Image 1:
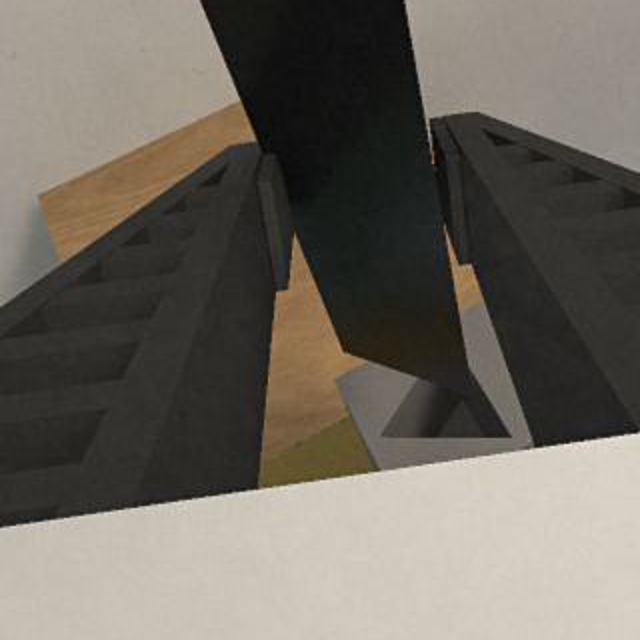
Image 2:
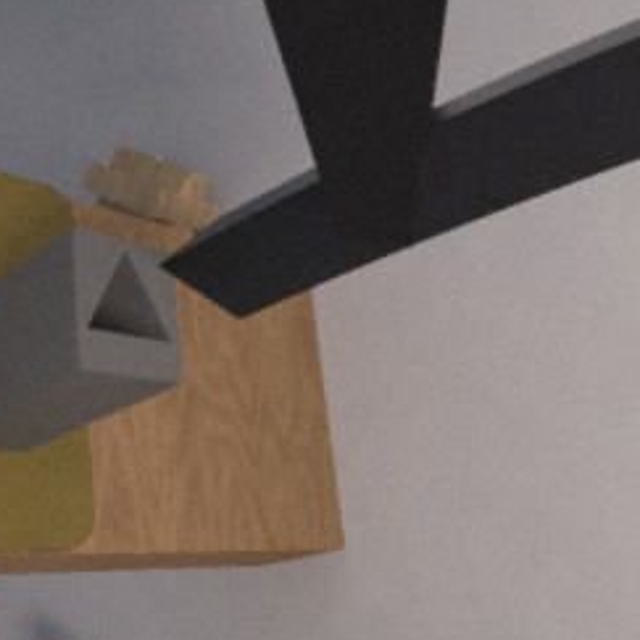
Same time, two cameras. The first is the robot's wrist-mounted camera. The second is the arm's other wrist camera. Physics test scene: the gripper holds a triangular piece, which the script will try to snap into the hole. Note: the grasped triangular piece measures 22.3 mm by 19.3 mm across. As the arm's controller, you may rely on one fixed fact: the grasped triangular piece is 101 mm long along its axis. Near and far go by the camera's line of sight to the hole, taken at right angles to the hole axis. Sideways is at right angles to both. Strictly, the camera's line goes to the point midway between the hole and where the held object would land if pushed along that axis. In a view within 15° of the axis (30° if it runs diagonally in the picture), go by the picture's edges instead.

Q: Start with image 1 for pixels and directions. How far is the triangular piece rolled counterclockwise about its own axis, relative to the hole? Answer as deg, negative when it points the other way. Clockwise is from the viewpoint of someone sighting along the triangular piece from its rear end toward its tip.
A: -19.9

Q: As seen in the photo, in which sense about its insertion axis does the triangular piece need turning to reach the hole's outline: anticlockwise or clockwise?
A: anticlockwise

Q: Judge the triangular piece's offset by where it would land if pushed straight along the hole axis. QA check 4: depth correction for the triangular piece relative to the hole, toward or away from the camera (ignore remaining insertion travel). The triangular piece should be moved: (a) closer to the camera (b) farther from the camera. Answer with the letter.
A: a

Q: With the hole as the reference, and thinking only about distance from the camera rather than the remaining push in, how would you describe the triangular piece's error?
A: Further from the camera than the target

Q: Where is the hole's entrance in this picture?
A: (445, 400)

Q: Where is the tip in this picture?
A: (423, 340)

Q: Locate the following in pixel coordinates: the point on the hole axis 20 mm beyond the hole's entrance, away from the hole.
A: (433, 351)

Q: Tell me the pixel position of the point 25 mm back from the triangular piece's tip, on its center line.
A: (403, 262)

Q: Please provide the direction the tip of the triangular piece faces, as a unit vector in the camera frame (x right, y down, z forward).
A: [0.13, 0.57, 0.81]

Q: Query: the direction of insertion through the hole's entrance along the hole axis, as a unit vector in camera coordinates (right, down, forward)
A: [0.13, 0.57, 0.81]

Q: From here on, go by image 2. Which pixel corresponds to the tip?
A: (203, 268)

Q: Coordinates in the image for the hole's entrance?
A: (128, 306)

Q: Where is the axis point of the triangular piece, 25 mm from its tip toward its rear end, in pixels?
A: (294, 222)

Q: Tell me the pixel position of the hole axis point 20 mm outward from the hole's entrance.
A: (190, 273)

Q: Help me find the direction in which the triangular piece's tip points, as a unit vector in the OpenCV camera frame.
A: [-0.79, 0.17, 0.59]

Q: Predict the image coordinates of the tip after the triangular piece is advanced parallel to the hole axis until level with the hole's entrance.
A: (135, 304)

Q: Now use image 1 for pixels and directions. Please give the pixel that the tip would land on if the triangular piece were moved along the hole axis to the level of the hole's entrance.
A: (437, 394)
